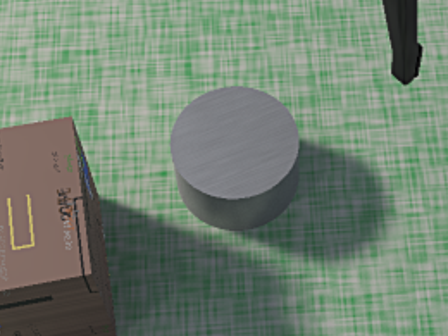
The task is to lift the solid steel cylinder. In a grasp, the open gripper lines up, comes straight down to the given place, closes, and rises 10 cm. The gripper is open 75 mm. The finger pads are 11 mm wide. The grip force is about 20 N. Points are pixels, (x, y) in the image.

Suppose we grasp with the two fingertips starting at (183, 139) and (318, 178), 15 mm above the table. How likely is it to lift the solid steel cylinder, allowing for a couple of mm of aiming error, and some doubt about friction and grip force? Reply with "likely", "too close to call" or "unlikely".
too close to call
